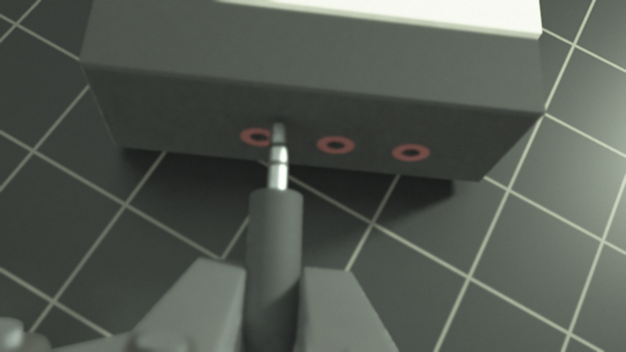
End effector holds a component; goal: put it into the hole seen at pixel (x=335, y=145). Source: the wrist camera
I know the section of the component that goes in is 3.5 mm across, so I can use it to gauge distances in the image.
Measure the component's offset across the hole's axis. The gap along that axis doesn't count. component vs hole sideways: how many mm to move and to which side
10.8 mm, right

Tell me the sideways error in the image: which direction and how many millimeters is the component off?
Left, 10.8 mm

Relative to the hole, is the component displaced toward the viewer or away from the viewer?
Toward the viewer

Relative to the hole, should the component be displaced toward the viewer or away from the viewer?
Away from the viewer

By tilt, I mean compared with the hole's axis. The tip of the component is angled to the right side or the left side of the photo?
It is angled to the left side.
